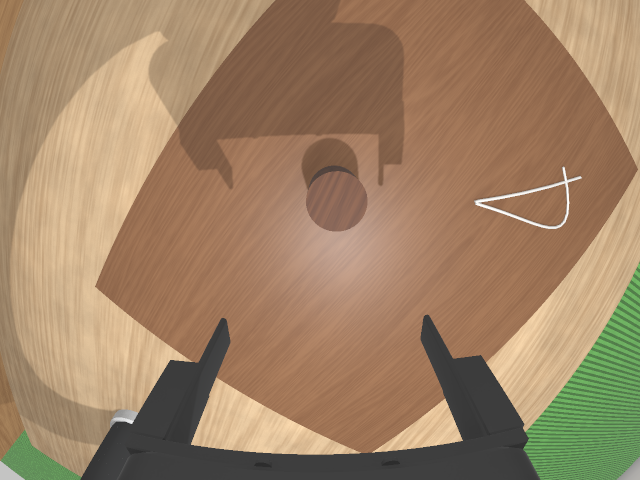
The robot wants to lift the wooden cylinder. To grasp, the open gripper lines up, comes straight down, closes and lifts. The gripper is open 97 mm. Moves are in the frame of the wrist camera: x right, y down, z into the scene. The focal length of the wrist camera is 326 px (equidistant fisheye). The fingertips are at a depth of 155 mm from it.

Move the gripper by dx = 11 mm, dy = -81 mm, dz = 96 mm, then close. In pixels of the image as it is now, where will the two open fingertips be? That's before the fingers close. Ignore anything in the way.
(275, 195) and (399, 193)

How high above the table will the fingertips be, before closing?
32 mm

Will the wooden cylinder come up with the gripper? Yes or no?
Yes
